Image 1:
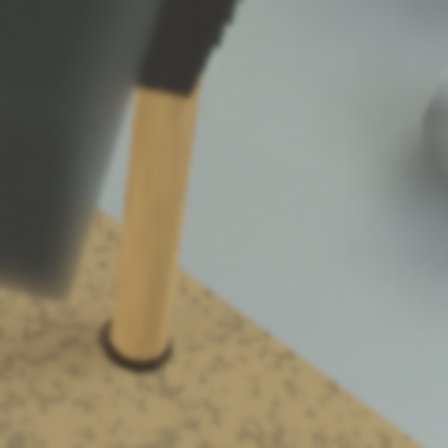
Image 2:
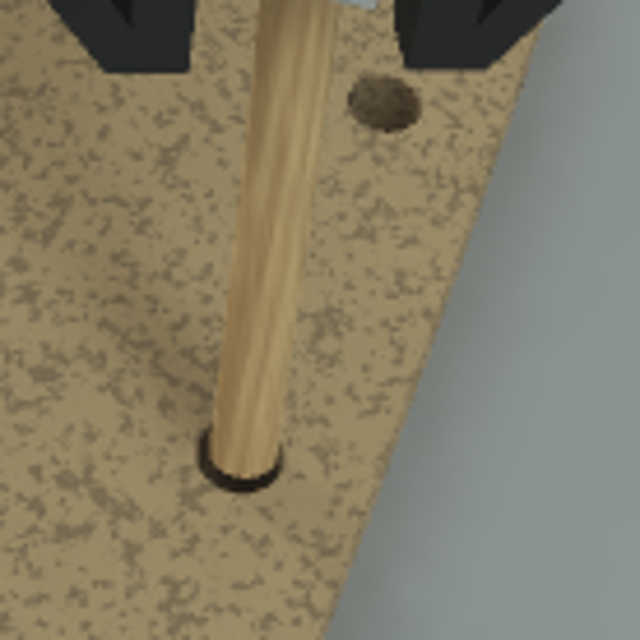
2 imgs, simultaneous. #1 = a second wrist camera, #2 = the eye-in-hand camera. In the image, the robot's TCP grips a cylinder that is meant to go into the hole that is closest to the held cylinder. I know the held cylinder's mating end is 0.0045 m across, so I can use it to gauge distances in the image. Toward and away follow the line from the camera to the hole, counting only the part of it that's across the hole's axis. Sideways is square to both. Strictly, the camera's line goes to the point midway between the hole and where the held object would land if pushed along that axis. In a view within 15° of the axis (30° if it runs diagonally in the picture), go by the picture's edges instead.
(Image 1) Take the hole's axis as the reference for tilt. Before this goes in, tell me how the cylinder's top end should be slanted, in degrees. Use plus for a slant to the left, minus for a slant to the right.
-10°
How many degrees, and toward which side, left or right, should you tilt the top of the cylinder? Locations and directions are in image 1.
10 degrees, right
